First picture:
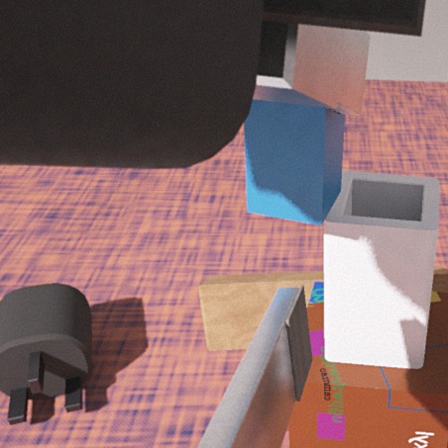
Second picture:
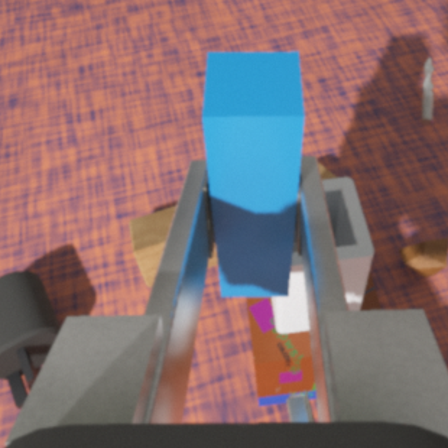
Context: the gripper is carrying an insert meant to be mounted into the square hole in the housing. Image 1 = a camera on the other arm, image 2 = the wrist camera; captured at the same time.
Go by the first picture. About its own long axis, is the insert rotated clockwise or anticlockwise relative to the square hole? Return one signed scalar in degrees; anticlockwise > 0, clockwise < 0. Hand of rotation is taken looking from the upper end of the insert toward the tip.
-6.7

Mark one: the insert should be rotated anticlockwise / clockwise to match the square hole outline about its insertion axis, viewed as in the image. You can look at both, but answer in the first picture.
anticlockwise

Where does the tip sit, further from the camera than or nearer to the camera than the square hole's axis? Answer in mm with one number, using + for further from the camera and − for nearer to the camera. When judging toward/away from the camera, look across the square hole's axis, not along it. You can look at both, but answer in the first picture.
-18.1

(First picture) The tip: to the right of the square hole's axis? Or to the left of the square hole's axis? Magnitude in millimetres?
28.9 mm left

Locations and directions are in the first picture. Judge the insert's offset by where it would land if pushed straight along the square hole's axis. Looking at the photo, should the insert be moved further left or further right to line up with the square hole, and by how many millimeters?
Further right, 28.9 mm

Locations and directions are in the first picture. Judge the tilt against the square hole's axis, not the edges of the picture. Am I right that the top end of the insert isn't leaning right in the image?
No

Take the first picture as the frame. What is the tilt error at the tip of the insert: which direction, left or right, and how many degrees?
Left, 2.2°

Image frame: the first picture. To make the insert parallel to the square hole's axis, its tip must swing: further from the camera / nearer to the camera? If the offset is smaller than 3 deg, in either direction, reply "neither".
neither
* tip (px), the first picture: (296, 201)
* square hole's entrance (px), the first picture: (385, 198)
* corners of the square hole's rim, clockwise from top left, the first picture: (352, 178), (423, 184), (421, 220), (342, 214)
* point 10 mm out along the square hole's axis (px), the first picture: (386, 172)
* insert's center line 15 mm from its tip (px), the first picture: (296, 156)
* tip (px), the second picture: (254, 266)
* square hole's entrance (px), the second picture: (315, 219)
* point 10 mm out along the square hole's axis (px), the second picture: (317, 204)
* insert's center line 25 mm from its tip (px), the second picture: (254, 226)
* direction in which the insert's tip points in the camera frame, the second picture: [0.02, 0.67, 0.74]
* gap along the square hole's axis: 8.4 mm
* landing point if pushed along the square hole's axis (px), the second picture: (255, 278)
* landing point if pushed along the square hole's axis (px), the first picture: (296, 224)

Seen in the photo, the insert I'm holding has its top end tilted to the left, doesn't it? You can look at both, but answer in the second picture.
No

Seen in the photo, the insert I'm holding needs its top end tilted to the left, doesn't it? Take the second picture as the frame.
Yes
